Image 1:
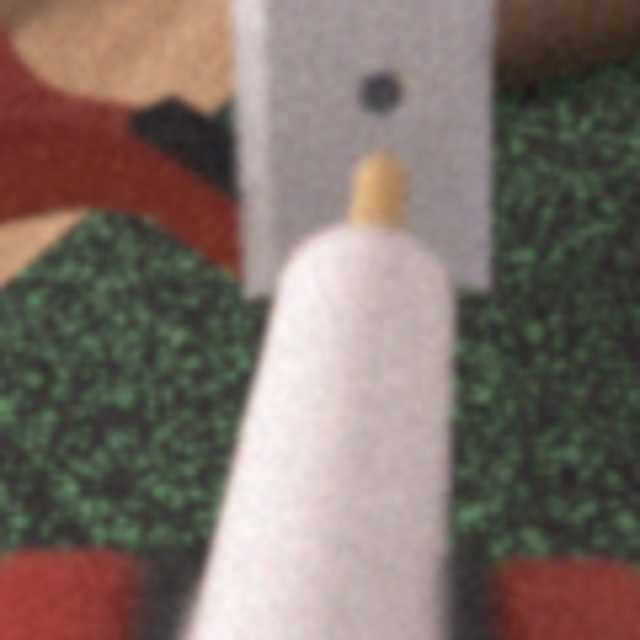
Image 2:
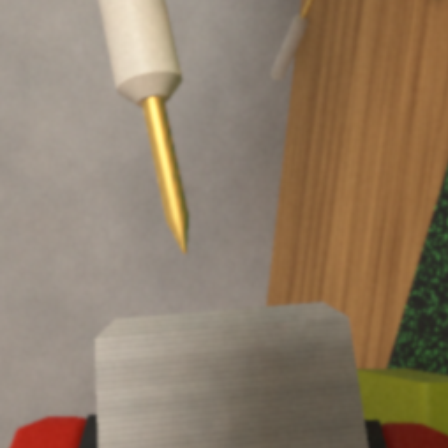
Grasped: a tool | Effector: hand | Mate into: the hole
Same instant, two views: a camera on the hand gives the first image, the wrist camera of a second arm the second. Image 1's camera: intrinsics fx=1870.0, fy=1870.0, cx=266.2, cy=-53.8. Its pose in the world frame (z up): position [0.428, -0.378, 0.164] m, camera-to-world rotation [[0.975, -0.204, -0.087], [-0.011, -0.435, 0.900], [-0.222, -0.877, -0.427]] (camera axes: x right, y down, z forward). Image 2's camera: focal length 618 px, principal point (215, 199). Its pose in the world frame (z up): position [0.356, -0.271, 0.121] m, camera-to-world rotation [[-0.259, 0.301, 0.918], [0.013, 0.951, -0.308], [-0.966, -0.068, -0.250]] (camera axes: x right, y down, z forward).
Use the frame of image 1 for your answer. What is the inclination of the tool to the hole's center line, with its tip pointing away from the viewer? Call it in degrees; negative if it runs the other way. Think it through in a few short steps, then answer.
Tip at (388, 153)
30 mm back along its center line: (352, 402)
If it were straight, that would be at (425, 487)
The difference has a component of 85.3 px toward the viewer
At about 19.94 px/mm, that's 85.3 / 19.94 = 4.3 mm
Its rear end leans asin(4.3 / 30) = 8° that way, so its tip points away from the viewer
Answer: +8
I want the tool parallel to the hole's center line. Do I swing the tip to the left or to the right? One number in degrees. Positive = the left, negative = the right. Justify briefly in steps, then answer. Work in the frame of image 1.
Tip at (388, 153)
30 mm back along its center line: (352, 402)
If it were straight, that would be at (425, 487)
The difference has a component of 62.8 px to the left
At about 23.93 px/mm, that's 62.8 / 23.93 = 2.6 mm
Its rear end leans asin(2.6 / 30) = 5° that way, so its tip points to the right
Answer: +5
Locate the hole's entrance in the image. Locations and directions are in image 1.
(383, 95)
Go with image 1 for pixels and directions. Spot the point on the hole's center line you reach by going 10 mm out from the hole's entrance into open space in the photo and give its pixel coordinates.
(392, 174)
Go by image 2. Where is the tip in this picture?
(184, 253)
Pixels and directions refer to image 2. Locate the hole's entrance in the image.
(190, 320)
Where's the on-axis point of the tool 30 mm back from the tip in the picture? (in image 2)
(134, 14)
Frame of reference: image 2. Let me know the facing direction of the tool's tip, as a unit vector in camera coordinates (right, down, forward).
[0.21, 0.96, -0.17]
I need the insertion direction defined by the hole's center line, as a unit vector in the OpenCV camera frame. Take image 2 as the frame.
[0.09, 0.95, -0.29]
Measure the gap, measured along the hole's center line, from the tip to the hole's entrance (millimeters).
7.6 mm
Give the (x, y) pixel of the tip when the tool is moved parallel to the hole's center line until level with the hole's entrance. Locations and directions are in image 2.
(190, 319)
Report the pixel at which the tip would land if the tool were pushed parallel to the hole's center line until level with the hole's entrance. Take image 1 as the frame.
(381, 95)
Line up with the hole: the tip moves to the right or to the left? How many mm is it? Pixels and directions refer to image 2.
0.0 mm
